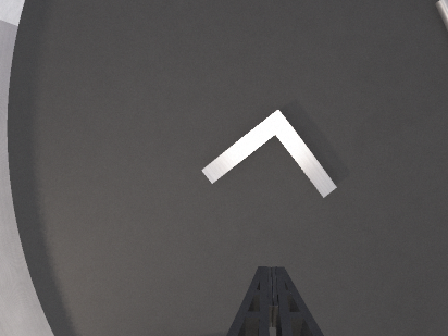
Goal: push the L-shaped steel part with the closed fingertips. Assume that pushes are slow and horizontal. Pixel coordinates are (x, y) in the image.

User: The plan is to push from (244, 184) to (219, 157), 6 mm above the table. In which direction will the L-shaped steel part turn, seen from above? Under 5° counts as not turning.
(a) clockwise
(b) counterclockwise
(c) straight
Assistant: a
